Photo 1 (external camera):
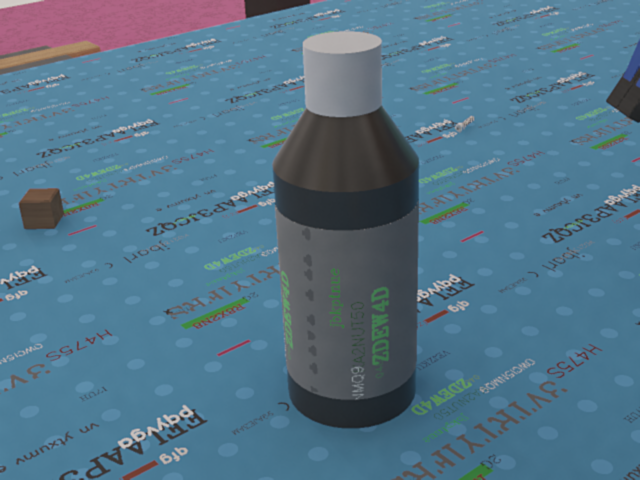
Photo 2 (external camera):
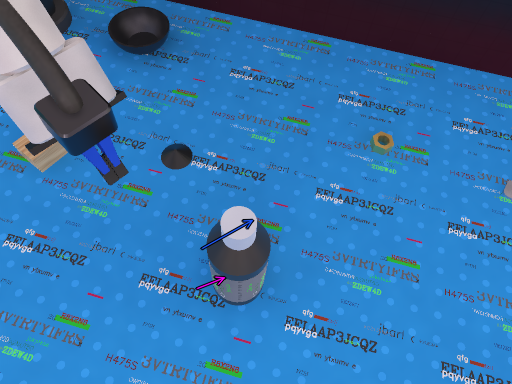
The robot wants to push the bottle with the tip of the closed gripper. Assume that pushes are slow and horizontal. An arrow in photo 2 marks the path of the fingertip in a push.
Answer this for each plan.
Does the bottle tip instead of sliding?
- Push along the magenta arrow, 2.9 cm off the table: No.
